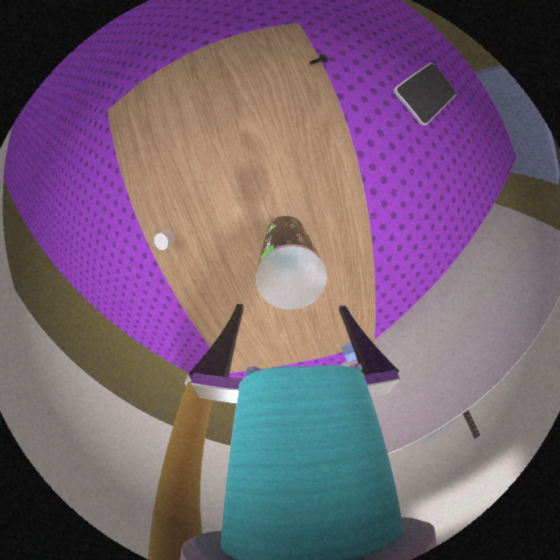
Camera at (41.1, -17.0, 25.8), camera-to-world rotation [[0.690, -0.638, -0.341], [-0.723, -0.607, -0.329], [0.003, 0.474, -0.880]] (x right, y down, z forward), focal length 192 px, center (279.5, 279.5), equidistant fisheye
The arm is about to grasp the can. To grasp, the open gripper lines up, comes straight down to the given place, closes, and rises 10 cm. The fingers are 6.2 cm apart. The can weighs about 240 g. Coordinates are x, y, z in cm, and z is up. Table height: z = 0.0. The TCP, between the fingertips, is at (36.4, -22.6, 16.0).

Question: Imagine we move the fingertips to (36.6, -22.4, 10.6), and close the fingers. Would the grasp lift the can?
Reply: Yes
